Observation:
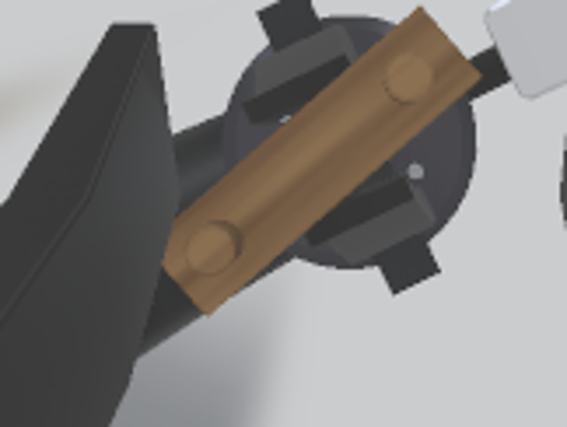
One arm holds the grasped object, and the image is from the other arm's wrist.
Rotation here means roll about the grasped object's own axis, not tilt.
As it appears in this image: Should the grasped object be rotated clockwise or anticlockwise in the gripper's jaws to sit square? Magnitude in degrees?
15° clockwise
